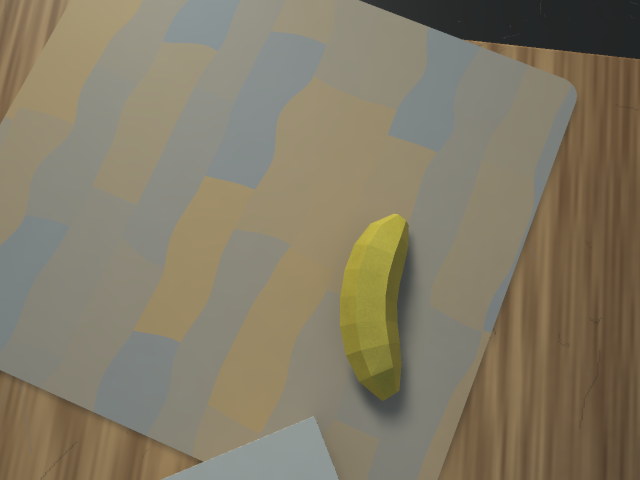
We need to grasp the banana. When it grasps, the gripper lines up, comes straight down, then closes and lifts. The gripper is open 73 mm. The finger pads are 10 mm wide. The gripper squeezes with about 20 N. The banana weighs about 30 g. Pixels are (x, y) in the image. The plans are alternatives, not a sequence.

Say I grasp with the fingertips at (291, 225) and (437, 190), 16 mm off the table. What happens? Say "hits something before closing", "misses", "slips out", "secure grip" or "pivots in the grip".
misses

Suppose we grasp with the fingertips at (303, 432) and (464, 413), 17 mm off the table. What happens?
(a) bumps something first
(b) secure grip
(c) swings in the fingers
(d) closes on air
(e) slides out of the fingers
a

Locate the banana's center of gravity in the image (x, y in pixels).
(374, 301)

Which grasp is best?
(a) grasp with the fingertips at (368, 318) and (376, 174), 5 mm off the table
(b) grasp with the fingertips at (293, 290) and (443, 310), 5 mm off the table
(b)

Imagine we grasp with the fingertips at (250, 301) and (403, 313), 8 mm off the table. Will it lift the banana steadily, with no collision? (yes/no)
yes

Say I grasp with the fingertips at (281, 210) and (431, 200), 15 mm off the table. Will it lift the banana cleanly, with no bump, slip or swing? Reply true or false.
false
